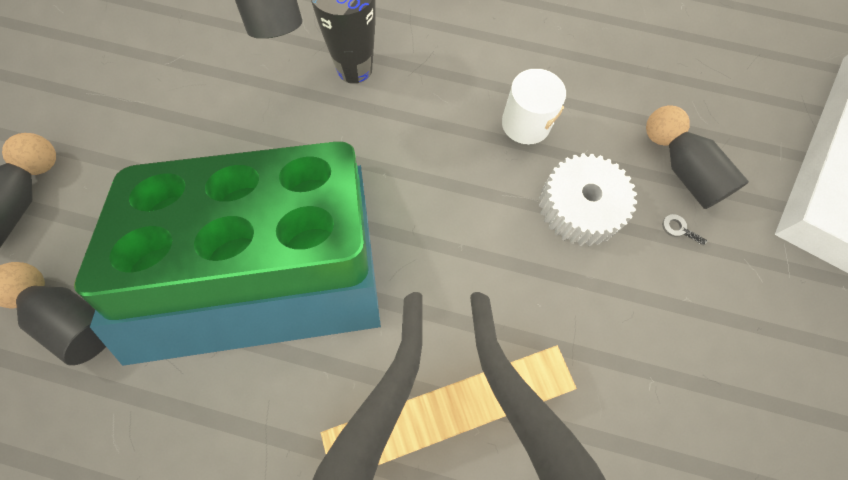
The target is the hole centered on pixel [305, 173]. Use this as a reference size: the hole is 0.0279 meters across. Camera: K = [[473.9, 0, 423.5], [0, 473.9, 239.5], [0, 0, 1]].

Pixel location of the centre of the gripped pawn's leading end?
(275, 27)
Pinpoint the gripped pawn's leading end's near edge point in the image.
(277, 36)
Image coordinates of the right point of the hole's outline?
(330, 167)
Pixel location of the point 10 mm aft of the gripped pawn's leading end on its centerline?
(267, 5)
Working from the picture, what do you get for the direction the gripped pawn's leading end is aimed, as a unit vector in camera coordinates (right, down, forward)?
[0.11, 0.70, 0.71]
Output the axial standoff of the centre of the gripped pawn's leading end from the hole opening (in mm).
63.9
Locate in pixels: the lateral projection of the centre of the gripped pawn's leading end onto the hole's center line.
(272, 63)
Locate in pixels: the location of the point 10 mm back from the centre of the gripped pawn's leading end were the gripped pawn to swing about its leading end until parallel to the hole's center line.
(269, 5)
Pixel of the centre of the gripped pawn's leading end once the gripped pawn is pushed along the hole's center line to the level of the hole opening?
(304, 135)
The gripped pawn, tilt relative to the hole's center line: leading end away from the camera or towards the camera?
towards
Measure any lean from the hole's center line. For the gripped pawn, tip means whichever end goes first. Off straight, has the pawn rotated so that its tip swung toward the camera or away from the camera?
Toward the camera
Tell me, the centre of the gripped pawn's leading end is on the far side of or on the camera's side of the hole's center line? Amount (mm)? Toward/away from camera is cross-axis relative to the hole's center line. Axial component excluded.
32.0 mm to the far side
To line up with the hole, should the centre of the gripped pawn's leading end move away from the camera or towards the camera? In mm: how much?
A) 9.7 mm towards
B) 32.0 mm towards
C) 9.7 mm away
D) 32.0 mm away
B
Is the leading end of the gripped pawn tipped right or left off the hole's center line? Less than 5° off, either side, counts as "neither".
neither
